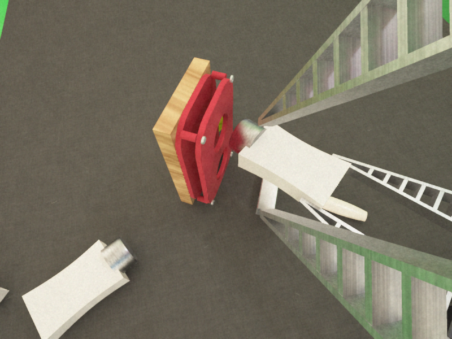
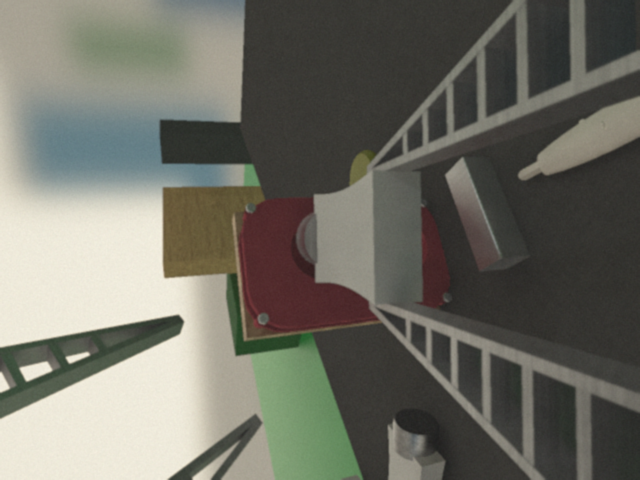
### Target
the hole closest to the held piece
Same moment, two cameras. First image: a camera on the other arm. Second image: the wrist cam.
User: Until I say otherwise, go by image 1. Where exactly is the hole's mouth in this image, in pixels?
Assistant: (221,133)
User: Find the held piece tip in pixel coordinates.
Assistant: (239,134)
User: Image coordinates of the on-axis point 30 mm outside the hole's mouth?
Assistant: (260,144)
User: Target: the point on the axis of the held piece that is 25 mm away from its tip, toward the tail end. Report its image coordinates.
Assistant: (268,151)
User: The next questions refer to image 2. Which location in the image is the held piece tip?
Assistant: (322,238)
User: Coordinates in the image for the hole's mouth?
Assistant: (321,249)
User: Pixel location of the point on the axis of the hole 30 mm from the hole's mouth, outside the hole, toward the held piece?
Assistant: (342,227)
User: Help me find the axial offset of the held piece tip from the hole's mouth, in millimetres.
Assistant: 14
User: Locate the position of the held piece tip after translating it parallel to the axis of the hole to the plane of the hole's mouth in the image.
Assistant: (314,247)
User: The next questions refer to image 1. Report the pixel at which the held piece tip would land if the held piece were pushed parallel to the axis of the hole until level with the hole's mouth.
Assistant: (221,129)
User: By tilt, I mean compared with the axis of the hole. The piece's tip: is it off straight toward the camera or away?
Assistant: Away, by 13.5°.
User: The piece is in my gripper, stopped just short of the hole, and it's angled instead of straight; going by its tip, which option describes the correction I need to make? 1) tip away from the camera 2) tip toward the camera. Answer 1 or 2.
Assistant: 2
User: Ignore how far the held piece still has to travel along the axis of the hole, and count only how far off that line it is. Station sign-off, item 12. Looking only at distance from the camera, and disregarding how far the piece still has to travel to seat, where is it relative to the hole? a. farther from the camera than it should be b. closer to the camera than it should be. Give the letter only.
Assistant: b
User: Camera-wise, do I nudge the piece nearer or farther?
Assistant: farther
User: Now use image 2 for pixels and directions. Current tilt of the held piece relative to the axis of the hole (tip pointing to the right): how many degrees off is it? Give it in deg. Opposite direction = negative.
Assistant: -0.5
